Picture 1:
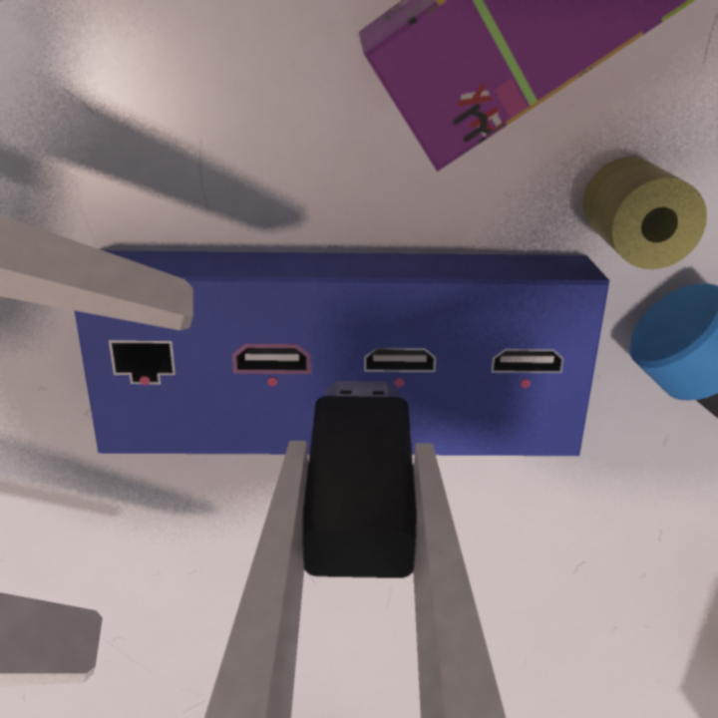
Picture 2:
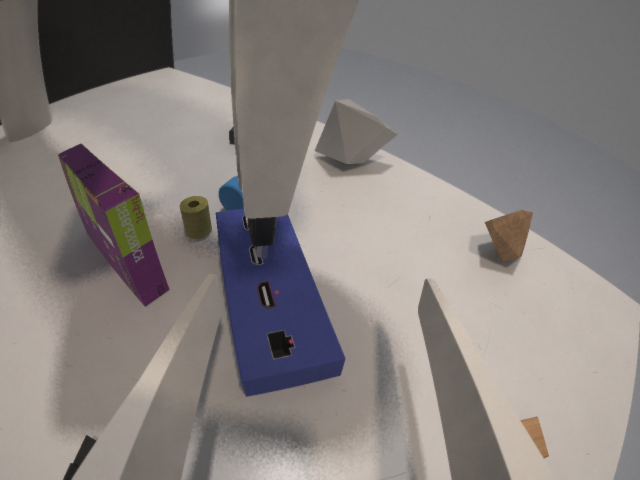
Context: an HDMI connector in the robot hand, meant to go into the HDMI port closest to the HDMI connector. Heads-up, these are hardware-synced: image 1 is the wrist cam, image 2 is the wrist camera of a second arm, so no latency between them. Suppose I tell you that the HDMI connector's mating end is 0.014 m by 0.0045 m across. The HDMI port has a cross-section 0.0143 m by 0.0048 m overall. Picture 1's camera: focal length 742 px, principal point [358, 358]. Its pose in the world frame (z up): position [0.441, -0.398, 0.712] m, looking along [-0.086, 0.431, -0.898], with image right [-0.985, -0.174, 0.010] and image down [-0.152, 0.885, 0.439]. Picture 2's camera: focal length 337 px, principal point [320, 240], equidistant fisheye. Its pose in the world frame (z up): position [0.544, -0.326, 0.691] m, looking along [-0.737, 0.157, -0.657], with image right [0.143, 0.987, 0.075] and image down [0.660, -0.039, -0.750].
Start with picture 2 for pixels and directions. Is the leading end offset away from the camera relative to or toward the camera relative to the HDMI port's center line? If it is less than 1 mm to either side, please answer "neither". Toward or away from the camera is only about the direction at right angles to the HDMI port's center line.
Toward

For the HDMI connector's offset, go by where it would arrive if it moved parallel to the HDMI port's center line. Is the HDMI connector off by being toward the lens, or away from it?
Toward the lens, 7.9 mm.

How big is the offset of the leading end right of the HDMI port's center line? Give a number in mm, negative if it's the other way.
2.1

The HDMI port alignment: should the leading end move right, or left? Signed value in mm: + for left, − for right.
2.1

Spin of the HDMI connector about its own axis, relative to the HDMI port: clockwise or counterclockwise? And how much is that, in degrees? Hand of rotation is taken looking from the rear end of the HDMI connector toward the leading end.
0.0°

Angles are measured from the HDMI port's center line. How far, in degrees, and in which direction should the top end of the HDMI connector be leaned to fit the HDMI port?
5.1° to the left

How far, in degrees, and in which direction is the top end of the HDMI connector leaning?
5.1° to the right

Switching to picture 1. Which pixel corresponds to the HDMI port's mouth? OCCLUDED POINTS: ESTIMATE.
[400, 360]

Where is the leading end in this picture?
[362, 390]

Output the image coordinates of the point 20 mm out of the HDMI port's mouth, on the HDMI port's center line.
[406, 407]

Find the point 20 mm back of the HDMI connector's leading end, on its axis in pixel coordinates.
[360, 453]

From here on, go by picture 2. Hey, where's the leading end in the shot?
[259, 248]

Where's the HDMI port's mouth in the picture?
[255, 254]

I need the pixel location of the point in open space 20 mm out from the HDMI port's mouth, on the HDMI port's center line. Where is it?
[253, 223]

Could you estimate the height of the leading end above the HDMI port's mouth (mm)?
11.3 mm

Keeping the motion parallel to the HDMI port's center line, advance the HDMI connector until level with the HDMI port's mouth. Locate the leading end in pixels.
[260, 265]

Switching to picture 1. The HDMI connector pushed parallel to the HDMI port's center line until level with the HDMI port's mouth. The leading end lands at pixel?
[361, 364]
